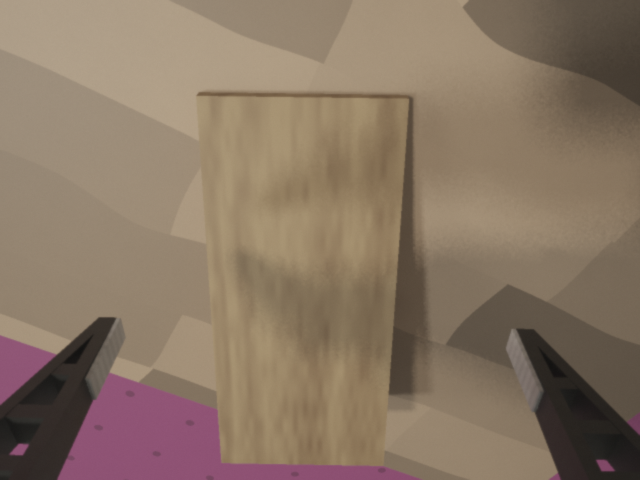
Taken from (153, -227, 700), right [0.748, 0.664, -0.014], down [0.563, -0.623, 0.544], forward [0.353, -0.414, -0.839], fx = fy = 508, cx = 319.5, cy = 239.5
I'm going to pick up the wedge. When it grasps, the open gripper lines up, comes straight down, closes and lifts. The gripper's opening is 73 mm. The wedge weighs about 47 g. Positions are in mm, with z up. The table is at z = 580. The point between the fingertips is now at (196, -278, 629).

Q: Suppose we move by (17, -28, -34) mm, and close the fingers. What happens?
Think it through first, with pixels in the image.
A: Open fingertips: (167, 329) and (427, 336)
Their height above the table: 14 mm
Way in: clear.
The fingers overlap it by 4 mm from their tips.
Width at the pads: 49 mm
Once gripped, the pads press on it head-on.
Weight: about 47 g
Center of mass: (303, 330), 4 mm horizontally from the middle of where it's gripped
The pads can hold that.
Answer: It's held firmly, and lifts cleanly.

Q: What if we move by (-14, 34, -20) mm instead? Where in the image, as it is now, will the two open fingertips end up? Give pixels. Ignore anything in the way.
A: (184, 114) and (580, 125)

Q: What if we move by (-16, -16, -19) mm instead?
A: (53, 272) and (381, 282)

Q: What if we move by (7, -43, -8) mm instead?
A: (71, 414) and (371, 422)
